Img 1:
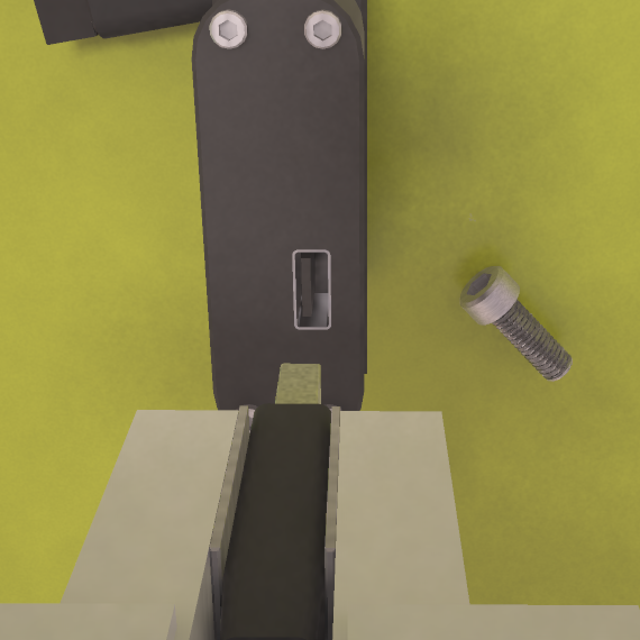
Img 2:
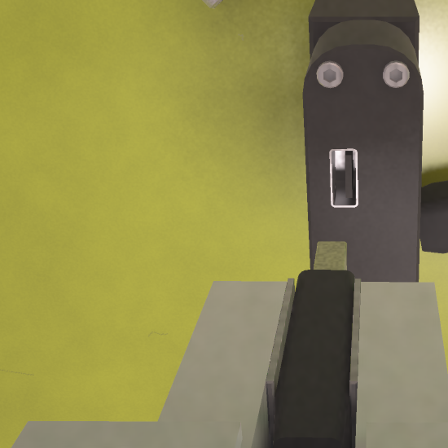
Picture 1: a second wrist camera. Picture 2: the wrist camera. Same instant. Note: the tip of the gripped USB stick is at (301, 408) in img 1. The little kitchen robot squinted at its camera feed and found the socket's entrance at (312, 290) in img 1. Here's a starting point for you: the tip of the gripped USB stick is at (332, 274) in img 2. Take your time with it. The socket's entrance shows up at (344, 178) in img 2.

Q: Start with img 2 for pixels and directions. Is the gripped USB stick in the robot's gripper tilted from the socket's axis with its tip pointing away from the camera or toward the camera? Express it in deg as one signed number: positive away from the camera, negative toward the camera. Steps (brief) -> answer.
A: If it were straight, the gripped USB stick would be seen about 33° from end-on
It's seen about 33° from end-on
Its tail end leans 33 - 33 = 0°
=> 0
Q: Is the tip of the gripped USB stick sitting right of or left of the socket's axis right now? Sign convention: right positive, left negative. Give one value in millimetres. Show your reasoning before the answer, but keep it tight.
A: Tip at (332, 274), socket at (344, 178)
Gap along the axis ≈ 33.4 mm
Pushed straight in, it lands at (341, 182)
Its miss has a component of 2.3 px left
Scale that way ≈ 4.92 px/mm
Offset = 2.3 / 4.92 = 0.5 mm
=> -0.5
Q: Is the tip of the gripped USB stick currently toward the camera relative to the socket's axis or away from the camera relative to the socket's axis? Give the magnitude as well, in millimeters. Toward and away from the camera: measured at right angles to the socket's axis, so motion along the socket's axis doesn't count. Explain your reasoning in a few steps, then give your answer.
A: Img 2: tip at (332, 274), socket at (344, 178)
Img 1: tip at (301, 408), socket at (312, 290)
Let g be the gap along the axis, d the offset away from img 2's camera, and s the offset to the right in img 2
s ≈ -0.5 mm
In img 2 it looks 15.1 mm out along the axis: 0.43 g + 0.9 d = 15.1
In img 1 it looks 13.5 mm out along the axis: 0.43 g - 0.9 d + 0.03 s = 13.5
Solving: g = 33.3 mm, d = 0.9 mm
=> Away, 0.9 mm
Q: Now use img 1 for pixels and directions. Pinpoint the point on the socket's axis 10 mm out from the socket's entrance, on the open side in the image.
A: (308, 321)
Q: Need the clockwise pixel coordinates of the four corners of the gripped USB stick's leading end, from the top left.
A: (280, 362), (320, 362), (321, 452), (282, 451)
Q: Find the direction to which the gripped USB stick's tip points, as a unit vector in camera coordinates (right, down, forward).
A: [-0.01, -0.36, 0.93]
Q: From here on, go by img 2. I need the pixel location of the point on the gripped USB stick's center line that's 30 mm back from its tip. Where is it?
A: (317, 415)
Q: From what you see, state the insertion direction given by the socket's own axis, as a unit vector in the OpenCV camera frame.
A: [-0.01, -0.37, 0.93]
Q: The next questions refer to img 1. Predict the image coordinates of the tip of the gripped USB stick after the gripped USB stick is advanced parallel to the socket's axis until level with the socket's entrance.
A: (315, 284)
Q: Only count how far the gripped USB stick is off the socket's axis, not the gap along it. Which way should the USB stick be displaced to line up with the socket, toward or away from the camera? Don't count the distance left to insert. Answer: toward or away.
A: away
